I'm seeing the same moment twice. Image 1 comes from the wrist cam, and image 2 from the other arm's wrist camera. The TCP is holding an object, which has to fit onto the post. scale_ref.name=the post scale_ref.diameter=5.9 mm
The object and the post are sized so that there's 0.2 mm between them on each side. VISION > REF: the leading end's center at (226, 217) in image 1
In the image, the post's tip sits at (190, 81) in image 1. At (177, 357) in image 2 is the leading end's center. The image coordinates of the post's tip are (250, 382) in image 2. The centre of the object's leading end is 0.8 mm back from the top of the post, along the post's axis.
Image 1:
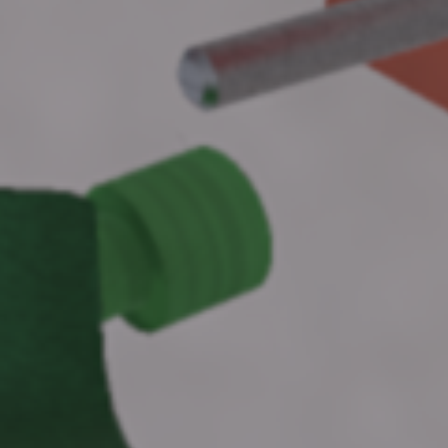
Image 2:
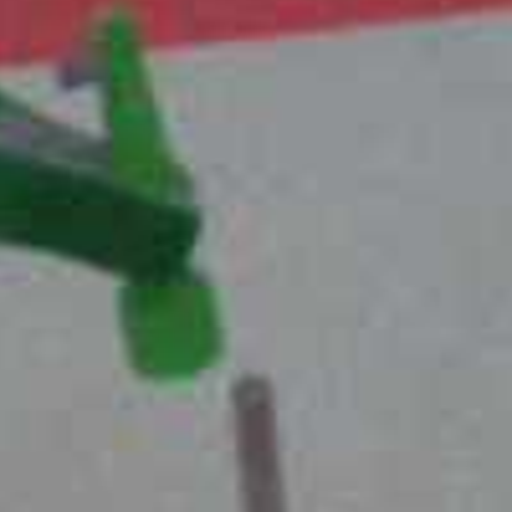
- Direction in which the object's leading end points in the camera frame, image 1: [0.87, -0.29, 0.39]
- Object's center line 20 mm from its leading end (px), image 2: (152, 226)
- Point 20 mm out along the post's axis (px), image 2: (236, 248)
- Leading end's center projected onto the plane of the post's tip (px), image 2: (178, 363)
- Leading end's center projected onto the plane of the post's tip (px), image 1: (234, 214)
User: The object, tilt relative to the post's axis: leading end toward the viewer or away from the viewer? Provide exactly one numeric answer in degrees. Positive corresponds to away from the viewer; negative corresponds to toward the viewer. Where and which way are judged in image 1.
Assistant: 1
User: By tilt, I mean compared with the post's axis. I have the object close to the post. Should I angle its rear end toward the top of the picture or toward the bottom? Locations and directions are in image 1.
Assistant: Top
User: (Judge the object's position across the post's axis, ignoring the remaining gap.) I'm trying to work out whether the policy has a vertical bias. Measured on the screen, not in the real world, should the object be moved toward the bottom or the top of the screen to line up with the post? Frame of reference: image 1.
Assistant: Top
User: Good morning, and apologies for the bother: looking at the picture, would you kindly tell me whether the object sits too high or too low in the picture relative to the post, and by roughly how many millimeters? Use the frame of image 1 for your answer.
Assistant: Too low, by 12.1 mm
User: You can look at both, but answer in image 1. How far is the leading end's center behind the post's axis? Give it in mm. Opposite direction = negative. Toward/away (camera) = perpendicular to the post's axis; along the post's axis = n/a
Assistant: -0.1
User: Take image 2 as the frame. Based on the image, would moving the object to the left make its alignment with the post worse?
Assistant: Yes
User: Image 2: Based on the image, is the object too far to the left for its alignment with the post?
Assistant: Yes
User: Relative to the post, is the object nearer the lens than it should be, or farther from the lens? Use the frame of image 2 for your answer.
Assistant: Farther
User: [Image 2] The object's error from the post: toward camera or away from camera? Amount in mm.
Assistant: Away from camera, 7.6 mm.
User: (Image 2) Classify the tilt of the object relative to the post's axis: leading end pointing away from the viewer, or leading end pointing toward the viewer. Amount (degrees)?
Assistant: 1° toward
